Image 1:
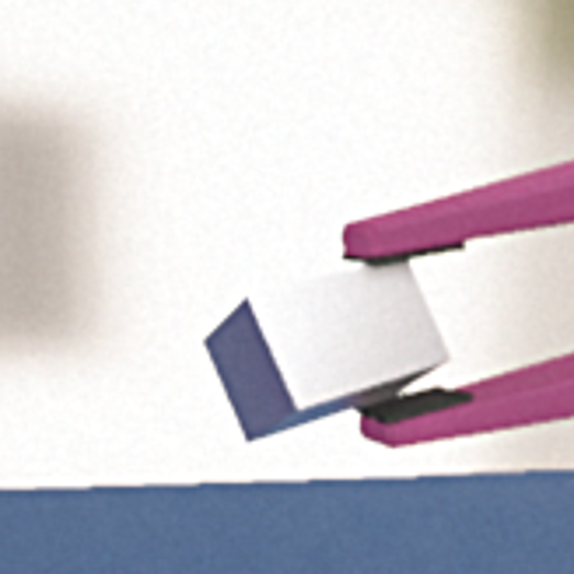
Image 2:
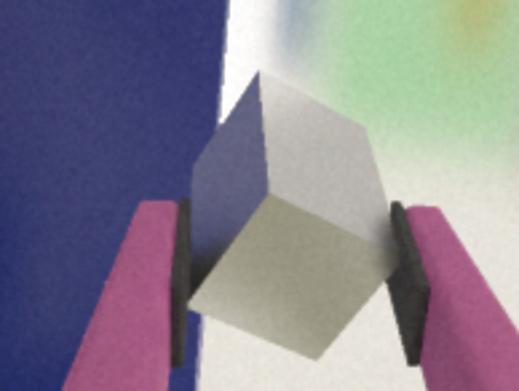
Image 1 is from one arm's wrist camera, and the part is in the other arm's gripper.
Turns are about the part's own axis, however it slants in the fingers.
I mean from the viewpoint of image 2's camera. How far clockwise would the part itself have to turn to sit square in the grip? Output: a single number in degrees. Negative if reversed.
-29
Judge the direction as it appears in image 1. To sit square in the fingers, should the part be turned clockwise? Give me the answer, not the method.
yes
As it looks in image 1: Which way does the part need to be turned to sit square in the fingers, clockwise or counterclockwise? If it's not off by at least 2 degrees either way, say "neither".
clockwise
